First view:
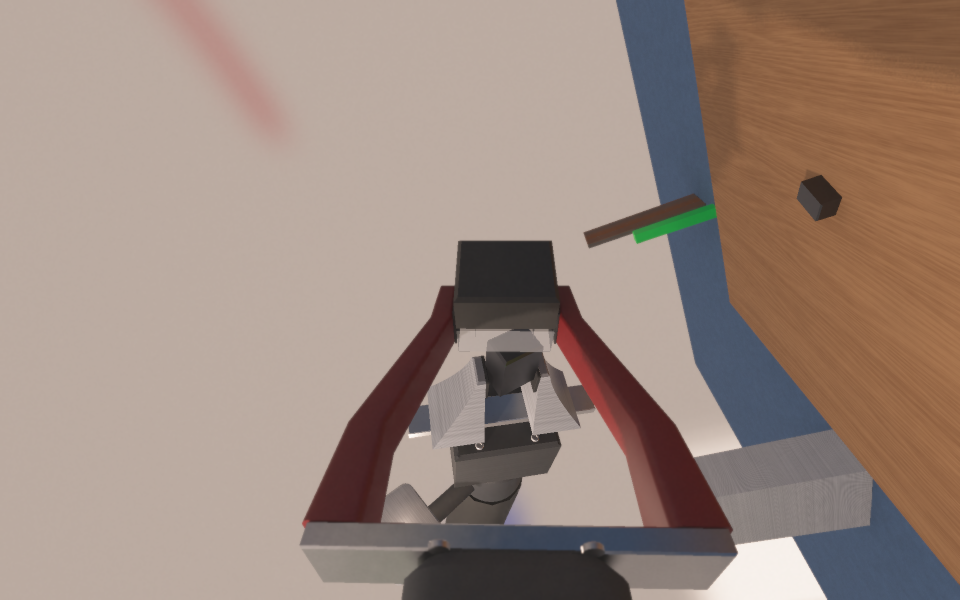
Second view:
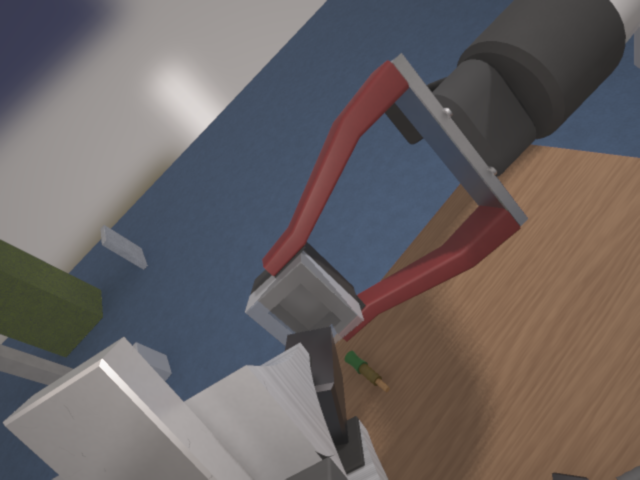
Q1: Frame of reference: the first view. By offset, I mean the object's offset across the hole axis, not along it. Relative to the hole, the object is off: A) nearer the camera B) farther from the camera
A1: B

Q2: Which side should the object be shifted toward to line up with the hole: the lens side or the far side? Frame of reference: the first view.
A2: the lens side

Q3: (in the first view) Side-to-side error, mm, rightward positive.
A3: 6.2 mm

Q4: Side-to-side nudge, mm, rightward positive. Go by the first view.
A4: -6.2 mm

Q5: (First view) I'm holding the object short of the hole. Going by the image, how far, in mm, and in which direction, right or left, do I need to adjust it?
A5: 6.2 mm, left

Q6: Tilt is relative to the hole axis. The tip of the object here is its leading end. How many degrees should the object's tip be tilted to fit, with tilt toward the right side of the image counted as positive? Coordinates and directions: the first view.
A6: -4.0°

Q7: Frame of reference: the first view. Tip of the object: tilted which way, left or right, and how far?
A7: 4.0° to the right

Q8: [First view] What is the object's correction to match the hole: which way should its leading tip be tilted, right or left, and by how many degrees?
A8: Left, 4.0 degrees
